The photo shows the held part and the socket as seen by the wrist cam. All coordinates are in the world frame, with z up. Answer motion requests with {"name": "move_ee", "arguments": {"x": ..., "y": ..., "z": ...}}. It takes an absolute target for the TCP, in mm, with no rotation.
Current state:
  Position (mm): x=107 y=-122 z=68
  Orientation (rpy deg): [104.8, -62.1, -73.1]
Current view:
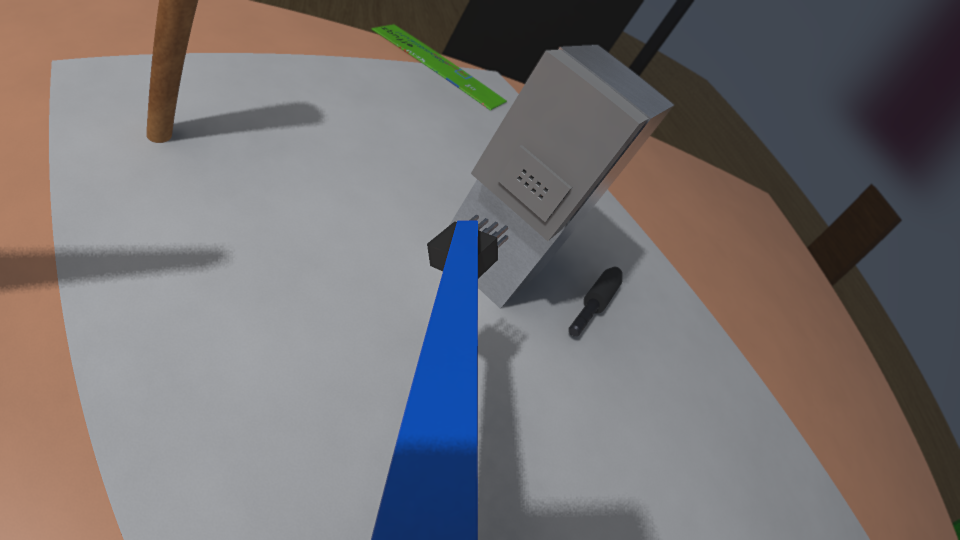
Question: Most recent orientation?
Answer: [104.8, -62.1, -73.1]
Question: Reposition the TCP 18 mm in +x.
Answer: {"name": "move_ee", "arguments": {"x": 125, "y": -122, "z": 68}}
